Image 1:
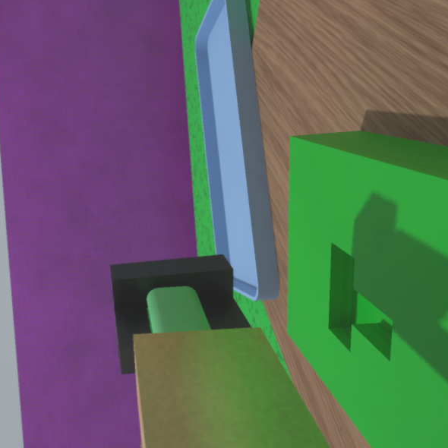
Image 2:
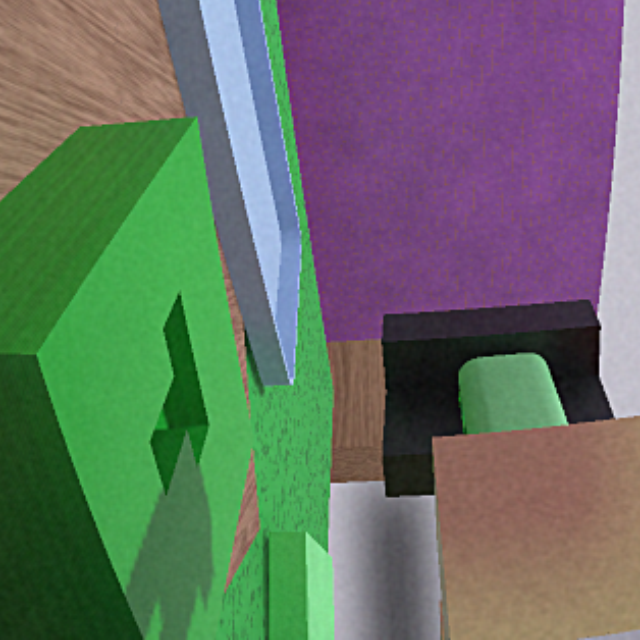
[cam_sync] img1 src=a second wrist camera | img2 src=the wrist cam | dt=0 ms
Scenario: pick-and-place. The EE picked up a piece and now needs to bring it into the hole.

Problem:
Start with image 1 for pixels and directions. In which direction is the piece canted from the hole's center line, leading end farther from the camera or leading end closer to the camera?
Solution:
farther
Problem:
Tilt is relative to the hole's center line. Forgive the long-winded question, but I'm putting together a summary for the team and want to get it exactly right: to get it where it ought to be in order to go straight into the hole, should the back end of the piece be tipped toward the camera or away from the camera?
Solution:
Away
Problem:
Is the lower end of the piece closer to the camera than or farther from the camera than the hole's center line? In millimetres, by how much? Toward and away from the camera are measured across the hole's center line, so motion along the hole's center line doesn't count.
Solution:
4.2 mm closer
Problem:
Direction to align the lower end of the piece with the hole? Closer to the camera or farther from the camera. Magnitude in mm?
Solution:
4.2 mm farther
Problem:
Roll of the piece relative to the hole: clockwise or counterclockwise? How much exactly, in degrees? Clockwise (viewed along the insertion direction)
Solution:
4° clockwise
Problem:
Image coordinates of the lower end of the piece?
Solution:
[238, 317]
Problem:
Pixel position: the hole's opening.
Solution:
[356, 310]
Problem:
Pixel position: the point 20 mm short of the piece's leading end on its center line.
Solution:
[174, 323]
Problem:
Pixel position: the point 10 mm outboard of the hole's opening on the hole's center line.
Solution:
[324, 312]
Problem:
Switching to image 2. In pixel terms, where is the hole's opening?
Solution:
[177, 411]
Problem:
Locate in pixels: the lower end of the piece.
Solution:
[387, 425]
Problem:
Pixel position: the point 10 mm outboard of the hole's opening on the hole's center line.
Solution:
[230, 410]
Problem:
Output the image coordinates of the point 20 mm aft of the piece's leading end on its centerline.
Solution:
[499, 418]
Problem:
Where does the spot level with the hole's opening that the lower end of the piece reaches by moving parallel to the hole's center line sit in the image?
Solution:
[176, 432]
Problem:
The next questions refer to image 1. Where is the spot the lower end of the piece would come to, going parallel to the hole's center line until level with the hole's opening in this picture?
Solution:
[364, 310]
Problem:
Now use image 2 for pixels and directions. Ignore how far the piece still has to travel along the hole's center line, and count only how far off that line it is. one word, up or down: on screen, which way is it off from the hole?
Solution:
down
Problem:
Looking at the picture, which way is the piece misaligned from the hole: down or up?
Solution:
Down
